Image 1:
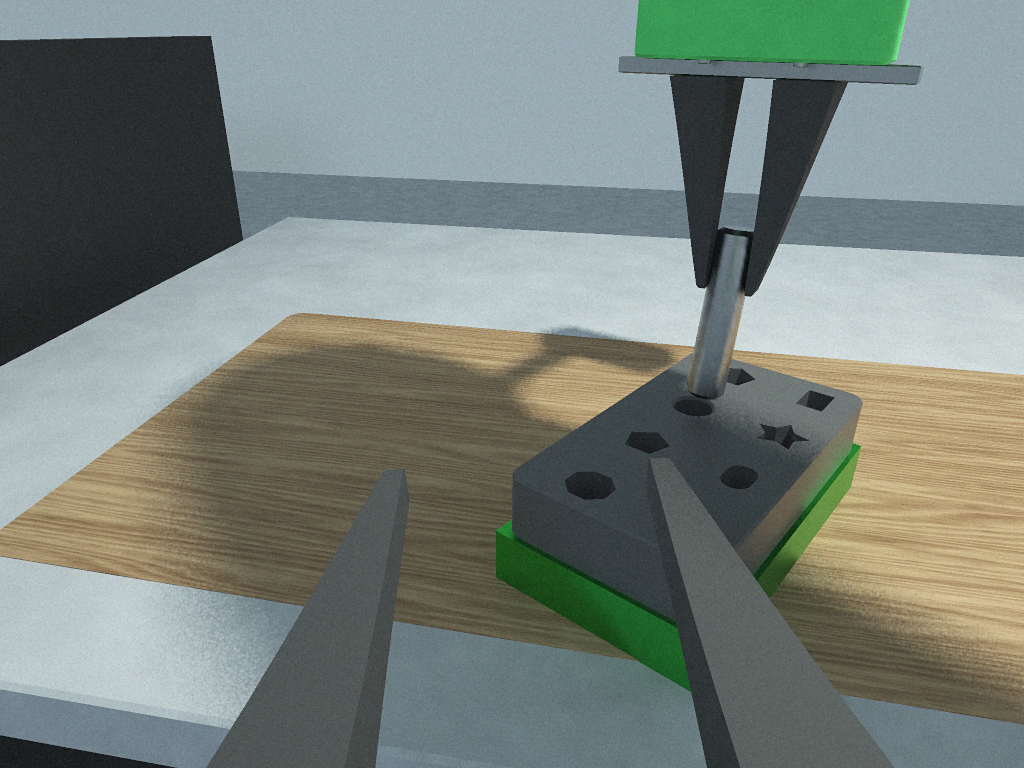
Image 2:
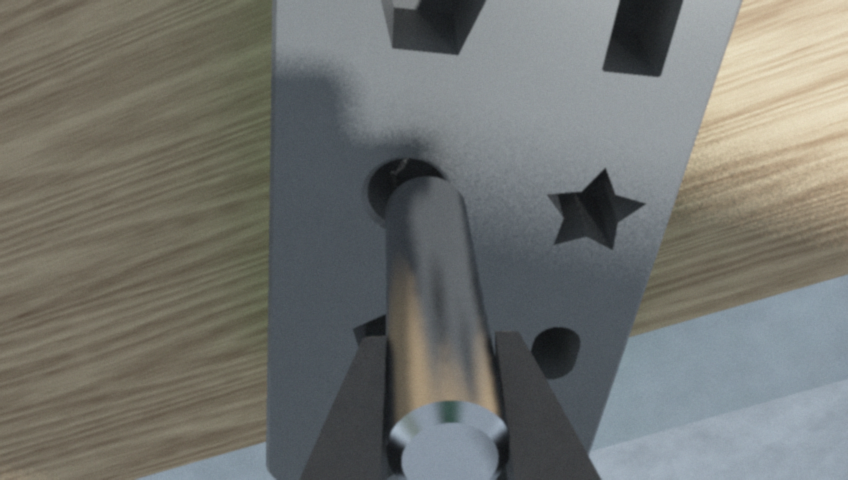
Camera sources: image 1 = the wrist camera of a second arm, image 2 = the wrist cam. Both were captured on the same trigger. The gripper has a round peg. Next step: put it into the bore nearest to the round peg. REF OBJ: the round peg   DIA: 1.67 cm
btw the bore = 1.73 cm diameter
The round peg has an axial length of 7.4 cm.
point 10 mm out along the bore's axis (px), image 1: (696, 386)

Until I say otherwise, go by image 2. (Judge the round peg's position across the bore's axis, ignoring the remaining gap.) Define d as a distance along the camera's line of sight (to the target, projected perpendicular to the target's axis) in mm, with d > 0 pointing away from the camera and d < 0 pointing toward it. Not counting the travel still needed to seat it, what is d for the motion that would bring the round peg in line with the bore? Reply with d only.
0.9

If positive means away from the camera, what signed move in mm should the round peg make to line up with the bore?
+0.9 mm
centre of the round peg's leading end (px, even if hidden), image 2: (425, 209)
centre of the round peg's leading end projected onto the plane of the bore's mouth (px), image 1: (702, 407)
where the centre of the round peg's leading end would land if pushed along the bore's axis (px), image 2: (425, 192)
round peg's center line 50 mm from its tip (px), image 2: (439, 351)
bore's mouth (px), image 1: (693, 405)
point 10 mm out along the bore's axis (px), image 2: (407, 222)

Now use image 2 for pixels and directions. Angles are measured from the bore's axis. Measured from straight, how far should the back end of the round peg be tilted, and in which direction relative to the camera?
7°, away from the camera

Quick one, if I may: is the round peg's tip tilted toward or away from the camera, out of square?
Away
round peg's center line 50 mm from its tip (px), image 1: (727, 285)
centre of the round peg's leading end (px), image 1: (704, 394)
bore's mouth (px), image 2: (407, 196)
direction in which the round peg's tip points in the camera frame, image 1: [-0.10, 0.93, 0.36]
